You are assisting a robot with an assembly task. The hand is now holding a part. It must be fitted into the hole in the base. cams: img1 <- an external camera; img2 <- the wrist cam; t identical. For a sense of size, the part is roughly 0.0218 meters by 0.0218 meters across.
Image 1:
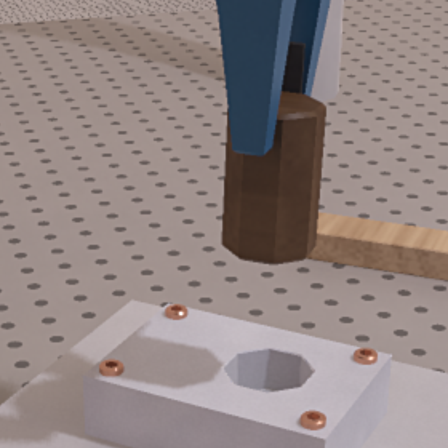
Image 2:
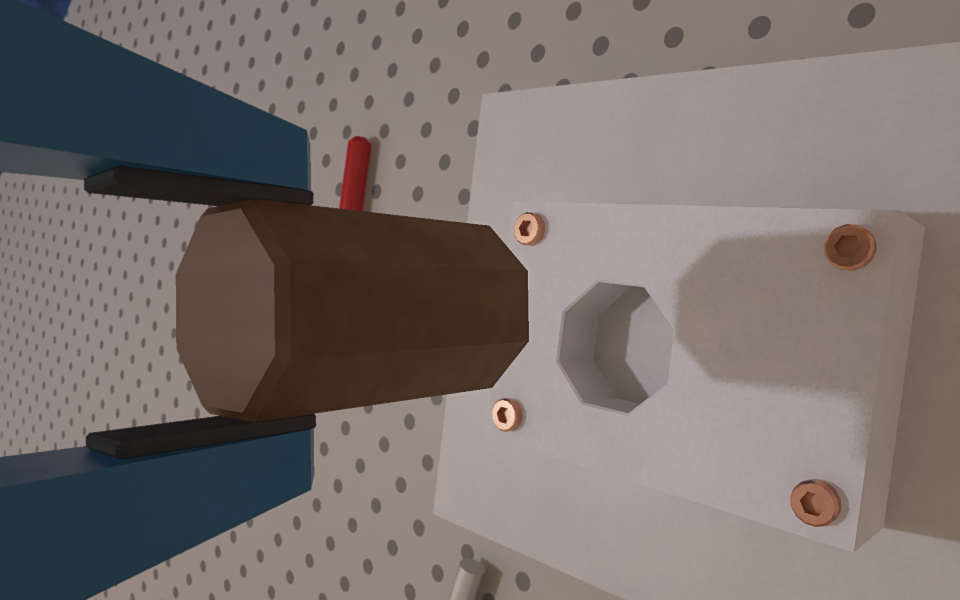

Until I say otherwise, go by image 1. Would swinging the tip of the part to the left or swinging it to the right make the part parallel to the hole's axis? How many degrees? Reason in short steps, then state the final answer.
Tip at [268, 248]
30 mm back along its center line: [275, 131]
If it were straight, that would be at [272, 133]
The difference has a component of 3.6 px to the right
At about 4.2 px/mm, that's 3.6 / 4.2 = 0.9 mm
Its back end leans asin(0.9 / 30) = 2° that way, so its tip points to the left
Final answer: 2° right

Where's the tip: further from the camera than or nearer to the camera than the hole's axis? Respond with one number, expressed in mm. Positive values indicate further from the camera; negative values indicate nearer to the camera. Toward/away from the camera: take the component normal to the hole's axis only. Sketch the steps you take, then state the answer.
Image 1: tip at [268, 248], hole at [268, 369]
Image 2: tip at [471, 306], hole at [611, 346]
Let g be the gap along the axis, d the offset away from image 1's camera, and s the offset to the right in image 1
s ≈ -0.9 mm
In image 1 it looks 29.8 mm out along the axis: 0.87 g + 0.49 d = 29.8
In image 2 it looks -5.4 mm across the axis (down is positive): 0.97 d + 0.25 s = -5.4
Solving: g = 37.3 mm, d = -5.3 mm
Final answer: -5.3

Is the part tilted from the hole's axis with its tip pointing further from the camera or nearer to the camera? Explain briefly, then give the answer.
If it were straight, the part would be seen about 66° from end-on
It's seen about 69° from end-on
Its back end leans 69 - 66 = 3° further from the camera, so its tip points nearer to the camera
Final answer: nearer
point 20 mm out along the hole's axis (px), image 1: [270, 301]
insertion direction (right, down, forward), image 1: [-0.01, 0.89, 0.46]
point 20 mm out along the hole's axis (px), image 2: [546, 345]
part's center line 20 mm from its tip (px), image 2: [357, 308]
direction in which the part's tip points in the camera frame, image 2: [0.68, 0.00, 0.74]
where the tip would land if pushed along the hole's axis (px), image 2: [609, 315]
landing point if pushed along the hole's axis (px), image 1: [264, 378]
